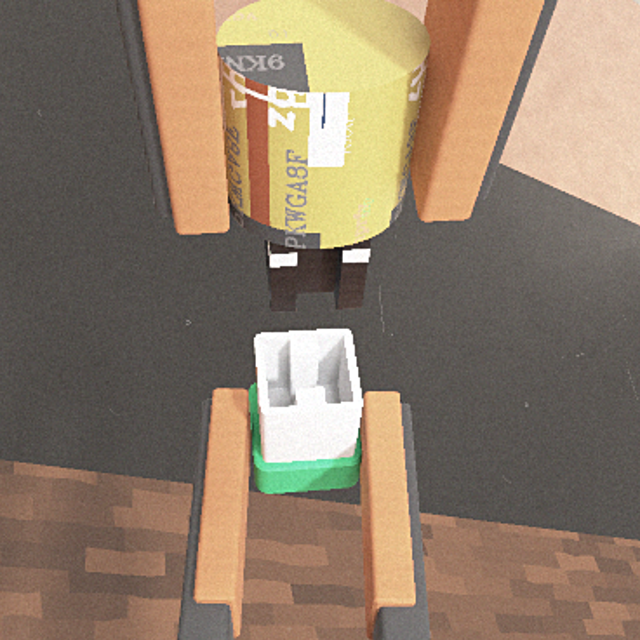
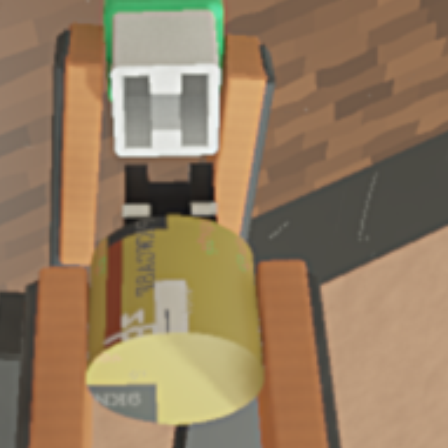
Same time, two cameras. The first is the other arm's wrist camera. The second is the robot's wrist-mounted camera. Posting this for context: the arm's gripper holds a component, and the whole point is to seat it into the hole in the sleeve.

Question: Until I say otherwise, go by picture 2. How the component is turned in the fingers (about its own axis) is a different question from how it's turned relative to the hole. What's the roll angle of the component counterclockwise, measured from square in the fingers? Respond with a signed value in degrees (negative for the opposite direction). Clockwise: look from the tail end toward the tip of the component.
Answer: 0.0
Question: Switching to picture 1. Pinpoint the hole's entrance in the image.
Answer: (307, 370)
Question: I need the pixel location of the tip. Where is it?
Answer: (311, 278)
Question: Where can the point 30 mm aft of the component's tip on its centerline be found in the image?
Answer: (321, 78)
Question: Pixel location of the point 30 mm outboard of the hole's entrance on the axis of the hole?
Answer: (314, 229)
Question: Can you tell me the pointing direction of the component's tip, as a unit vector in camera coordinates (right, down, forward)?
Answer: [-0.02, 0.48, 0.87]
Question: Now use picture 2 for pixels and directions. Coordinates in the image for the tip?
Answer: (169, 196)
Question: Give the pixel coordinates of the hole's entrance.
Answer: (166, 112)
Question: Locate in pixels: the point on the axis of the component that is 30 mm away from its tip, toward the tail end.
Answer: (174, 354)
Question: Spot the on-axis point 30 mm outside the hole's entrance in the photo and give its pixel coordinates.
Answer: (170, 244)
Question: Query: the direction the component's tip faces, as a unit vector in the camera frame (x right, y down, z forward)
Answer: [-0.01, -0.77, 0.64]
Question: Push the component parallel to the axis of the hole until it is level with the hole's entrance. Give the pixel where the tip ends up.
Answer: (166, 109)
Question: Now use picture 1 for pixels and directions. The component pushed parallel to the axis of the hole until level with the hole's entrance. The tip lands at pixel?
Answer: (307, 367)
